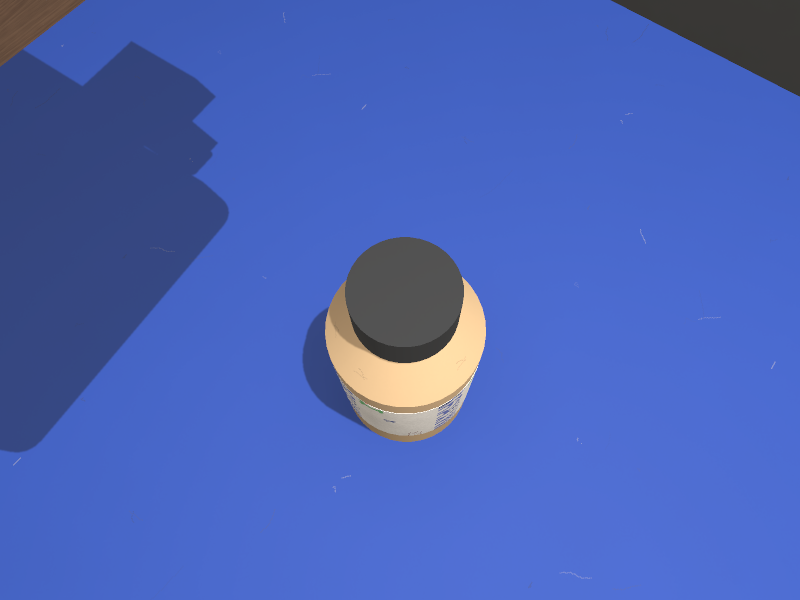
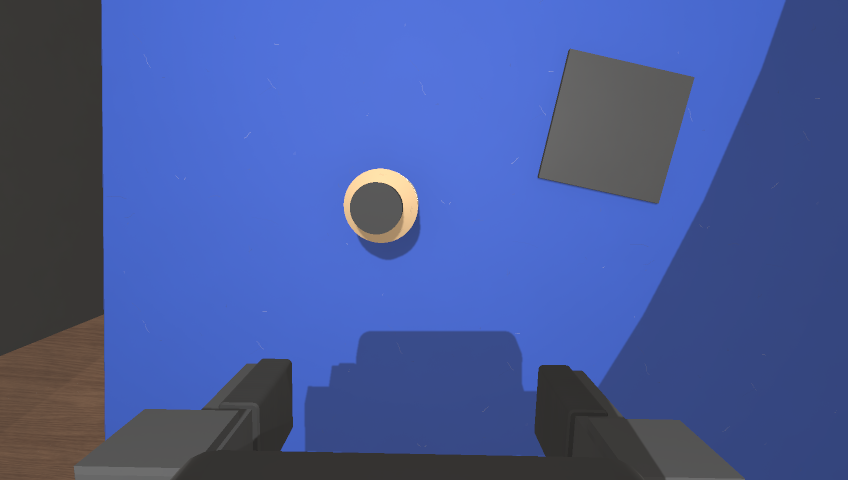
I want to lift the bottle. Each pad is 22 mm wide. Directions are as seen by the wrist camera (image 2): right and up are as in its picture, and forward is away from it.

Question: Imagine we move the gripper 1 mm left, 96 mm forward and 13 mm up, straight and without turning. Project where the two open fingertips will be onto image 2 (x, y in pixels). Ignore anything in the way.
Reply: [346, 307] and [487, 311]

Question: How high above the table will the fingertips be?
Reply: 84 mm

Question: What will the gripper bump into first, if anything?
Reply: Nothing

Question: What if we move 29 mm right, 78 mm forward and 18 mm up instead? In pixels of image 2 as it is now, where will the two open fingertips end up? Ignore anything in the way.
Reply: [397, 303] and [551, 306]

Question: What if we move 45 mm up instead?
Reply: [292, 256] and [535, 262]
